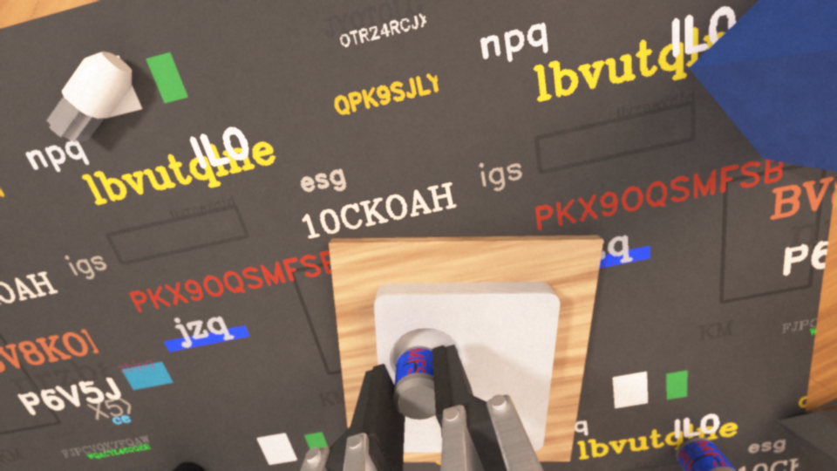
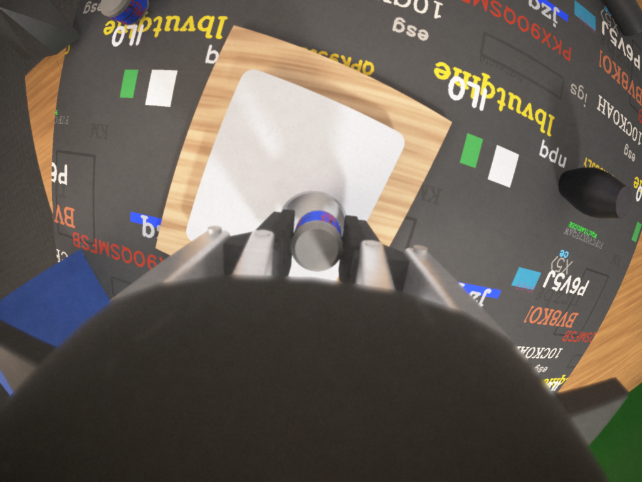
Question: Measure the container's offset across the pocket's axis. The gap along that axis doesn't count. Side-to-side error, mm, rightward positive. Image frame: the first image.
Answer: -3.1 mm
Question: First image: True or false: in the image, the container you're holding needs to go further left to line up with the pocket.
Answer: False
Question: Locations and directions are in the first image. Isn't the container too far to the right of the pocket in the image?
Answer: No
